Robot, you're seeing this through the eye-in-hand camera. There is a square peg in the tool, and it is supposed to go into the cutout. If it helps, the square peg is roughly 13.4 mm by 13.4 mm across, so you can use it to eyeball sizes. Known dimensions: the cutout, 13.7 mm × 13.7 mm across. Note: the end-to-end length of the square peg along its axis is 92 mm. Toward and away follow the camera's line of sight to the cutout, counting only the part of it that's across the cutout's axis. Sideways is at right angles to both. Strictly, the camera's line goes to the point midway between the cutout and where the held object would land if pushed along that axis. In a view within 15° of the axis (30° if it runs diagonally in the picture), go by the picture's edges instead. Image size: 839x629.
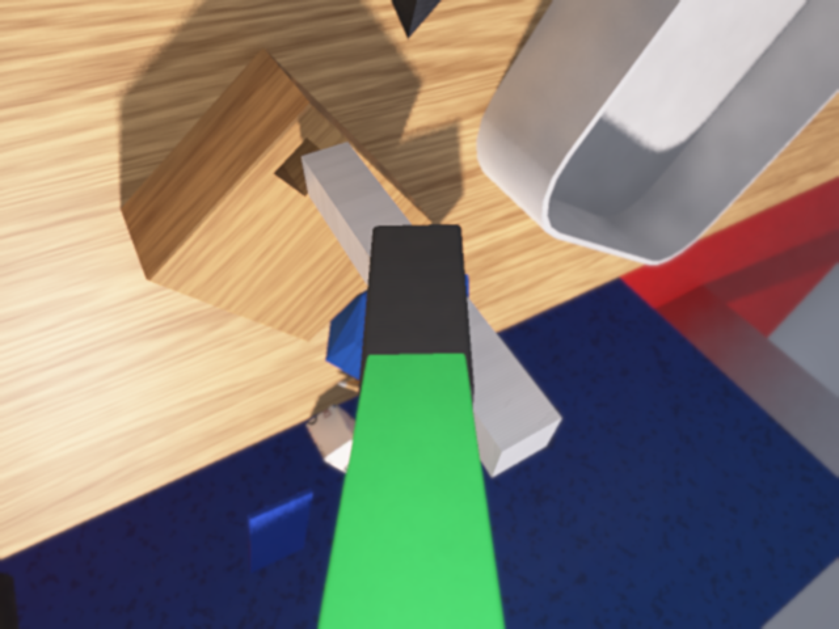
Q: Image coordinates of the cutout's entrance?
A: (305, 168)

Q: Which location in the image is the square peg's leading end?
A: (327, 169)

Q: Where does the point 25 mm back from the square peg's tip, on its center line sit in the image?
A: (368, 226)

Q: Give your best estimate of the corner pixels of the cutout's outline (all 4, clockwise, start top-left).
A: (306, 137), (336, 163), (305, 196), (272, 173)

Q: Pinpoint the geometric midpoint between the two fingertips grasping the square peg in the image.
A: (419, 283)

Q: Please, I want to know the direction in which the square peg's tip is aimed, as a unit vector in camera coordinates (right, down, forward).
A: [-0.49, -0.71, 0.50]

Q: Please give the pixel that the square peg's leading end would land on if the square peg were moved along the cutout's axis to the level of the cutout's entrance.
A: (317, 156)

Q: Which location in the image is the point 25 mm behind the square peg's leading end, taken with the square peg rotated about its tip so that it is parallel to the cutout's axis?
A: (369, 222)

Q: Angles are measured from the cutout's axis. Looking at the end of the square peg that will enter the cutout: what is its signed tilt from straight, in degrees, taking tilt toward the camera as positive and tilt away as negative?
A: 2°

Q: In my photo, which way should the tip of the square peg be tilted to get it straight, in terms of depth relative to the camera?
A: Away from the camera

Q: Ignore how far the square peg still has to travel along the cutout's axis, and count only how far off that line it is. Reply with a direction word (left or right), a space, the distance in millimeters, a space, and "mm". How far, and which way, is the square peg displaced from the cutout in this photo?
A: right 5 mm

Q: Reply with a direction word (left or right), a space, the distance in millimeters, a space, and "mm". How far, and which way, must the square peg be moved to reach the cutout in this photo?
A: left 5 mm

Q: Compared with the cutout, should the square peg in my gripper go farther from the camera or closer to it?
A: It should go farther from the camera.

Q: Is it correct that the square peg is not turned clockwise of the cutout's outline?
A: No

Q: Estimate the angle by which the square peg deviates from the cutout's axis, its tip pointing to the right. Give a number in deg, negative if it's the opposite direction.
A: 2

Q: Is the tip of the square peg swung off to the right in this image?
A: Yes.
